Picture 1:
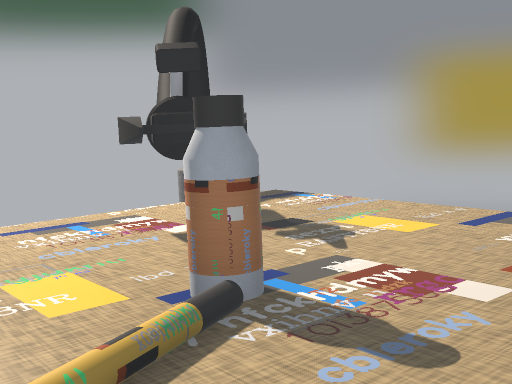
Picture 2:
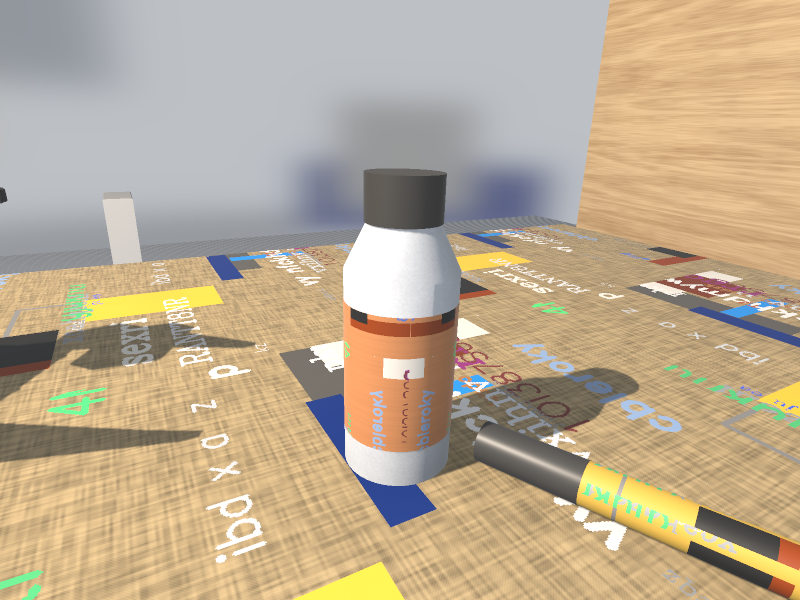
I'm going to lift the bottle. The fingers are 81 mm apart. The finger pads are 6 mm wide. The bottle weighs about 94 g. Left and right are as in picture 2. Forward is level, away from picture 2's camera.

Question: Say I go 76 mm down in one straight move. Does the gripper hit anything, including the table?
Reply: Yes.
